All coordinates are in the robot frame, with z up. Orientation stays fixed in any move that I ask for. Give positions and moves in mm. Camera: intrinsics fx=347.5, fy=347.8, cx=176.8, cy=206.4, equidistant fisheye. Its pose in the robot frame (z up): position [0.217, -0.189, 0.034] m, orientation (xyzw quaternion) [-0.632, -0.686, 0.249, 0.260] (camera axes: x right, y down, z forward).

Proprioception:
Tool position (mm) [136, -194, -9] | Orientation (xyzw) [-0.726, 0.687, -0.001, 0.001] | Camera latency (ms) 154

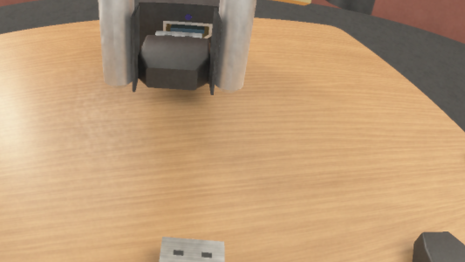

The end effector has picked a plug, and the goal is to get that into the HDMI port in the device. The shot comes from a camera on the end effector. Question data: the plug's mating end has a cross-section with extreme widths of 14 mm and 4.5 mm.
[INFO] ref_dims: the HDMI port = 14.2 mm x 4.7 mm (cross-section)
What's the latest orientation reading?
[-0.726, 0.687, -0.001, 0.001]

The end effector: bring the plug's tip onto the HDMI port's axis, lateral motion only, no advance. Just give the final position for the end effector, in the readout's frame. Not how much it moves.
[136, -192, -9]
